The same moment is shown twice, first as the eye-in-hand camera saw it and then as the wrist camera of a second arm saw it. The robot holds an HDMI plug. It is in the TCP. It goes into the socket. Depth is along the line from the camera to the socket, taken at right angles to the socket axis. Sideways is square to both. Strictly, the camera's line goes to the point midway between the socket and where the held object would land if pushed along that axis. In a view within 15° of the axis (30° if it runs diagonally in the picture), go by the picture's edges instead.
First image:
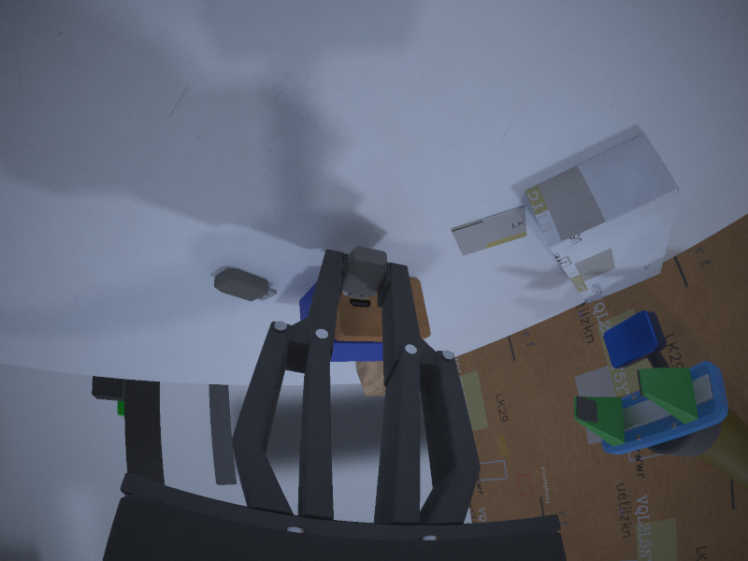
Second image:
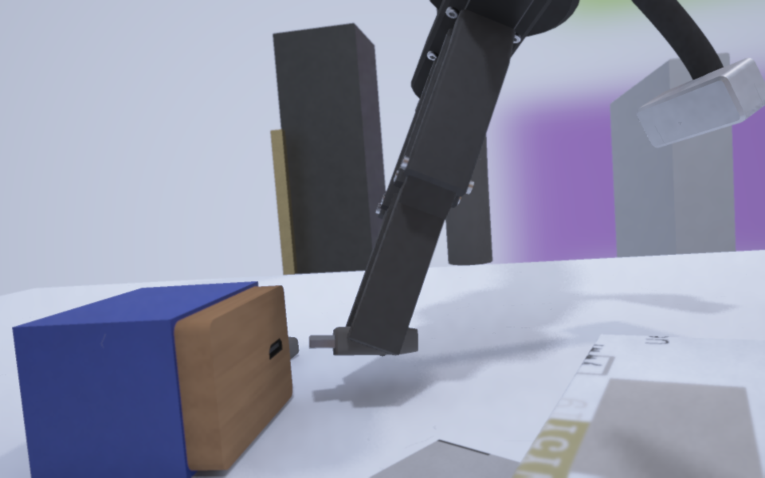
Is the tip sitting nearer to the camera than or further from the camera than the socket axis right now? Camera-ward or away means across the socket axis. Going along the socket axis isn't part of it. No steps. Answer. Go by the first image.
nearer
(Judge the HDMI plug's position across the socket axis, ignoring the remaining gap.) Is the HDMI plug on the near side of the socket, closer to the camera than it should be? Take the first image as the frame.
Yes
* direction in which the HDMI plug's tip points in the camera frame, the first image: [-0.23, 0.51, 0.83]
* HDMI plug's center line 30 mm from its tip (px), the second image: (391, 340)
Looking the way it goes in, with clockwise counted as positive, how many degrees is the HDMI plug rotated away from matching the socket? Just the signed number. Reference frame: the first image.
+15.6
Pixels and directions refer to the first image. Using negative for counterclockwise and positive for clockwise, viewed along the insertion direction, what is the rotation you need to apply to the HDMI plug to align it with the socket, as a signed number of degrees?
-15.6°
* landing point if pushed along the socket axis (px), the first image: (347, 301)
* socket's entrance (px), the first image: (360, 303)
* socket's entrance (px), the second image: (275, 348)
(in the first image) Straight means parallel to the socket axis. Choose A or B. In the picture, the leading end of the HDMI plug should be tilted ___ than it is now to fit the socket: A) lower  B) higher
B
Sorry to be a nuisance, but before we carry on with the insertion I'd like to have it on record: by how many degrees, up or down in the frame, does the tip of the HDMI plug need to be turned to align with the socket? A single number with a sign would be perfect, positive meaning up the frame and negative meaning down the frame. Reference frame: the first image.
+14.4°
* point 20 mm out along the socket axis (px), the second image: (332, 345)
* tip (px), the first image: (355, 295)
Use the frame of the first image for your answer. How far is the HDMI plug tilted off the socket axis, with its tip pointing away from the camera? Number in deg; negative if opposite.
10.1
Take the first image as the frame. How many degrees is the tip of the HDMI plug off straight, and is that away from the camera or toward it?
10.1°, away from the camera
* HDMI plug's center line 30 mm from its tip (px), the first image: (366, 265)
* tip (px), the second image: (309, 342)
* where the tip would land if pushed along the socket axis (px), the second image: (283, 343)
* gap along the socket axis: 9.6 mm
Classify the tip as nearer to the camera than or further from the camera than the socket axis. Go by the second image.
further
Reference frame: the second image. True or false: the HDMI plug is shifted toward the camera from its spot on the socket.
False
